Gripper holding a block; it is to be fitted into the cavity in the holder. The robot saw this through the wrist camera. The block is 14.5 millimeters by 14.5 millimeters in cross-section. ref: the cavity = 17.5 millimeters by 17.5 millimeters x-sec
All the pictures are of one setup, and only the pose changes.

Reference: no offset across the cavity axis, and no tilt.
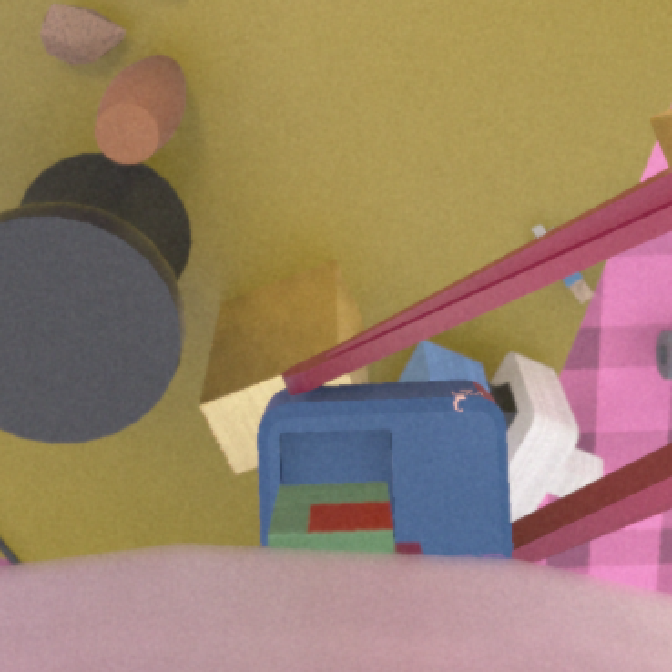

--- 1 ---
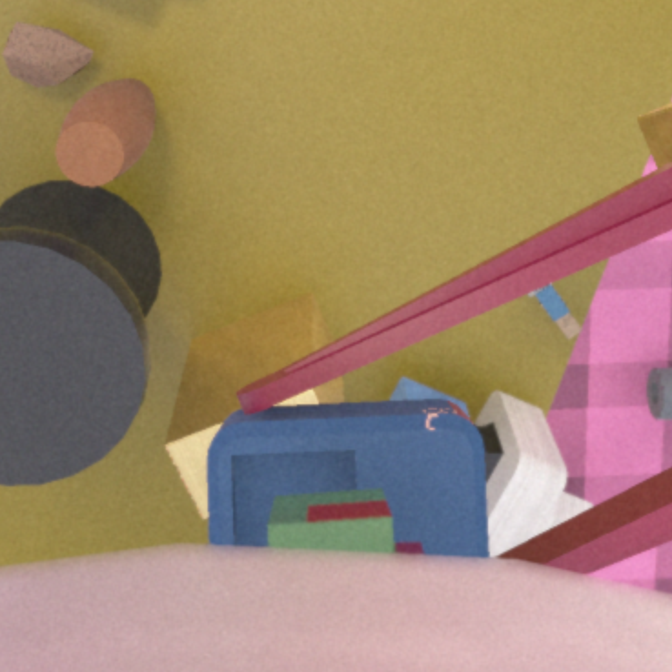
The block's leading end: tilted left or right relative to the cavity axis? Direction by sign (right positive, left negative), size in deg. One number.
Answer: -1
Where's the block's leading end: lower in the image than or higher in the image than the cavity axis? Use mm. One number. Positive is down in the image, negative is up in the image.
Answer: +2.4
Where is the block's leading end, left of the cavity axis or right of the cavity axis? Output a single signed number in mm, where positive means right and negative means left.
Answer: +5.2
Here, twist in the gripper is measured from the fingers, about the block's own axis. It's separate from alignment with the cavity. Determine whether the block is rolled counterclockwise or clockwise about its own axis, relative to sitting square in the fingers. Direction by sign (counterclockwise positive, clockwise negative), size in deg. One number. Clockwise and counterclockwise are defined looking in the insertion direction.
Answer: +1

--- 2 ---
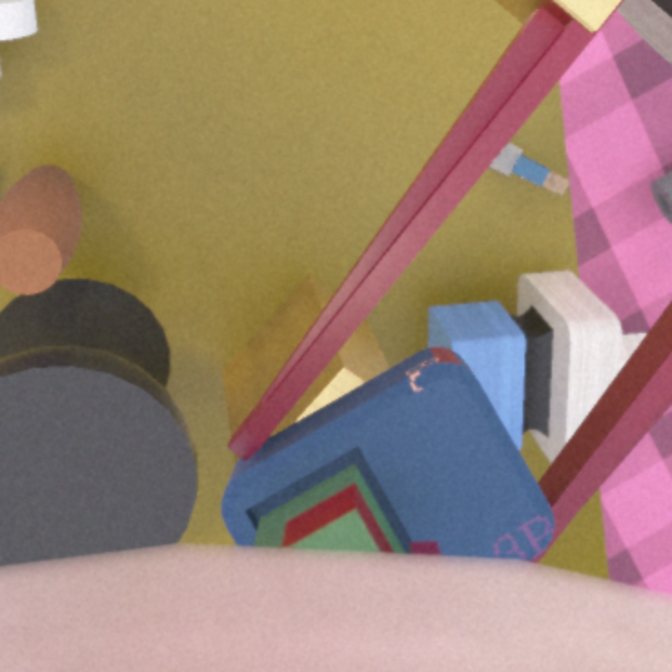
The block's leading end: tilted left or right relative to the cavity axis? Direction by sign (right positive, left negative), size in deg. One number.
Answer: 0
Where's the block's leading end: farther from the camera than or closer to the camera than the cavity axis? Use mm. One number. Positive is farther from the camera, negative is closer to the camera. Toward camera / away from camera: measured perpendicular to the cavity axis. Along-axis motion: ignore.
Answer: +0.2
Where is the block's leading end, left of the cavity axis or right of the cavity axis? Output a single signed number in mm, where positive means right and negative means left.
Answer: +0.1
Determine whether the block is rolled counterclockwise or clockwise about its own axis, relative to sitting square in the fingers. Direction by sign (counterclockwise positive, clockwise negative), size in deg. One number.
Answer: +27
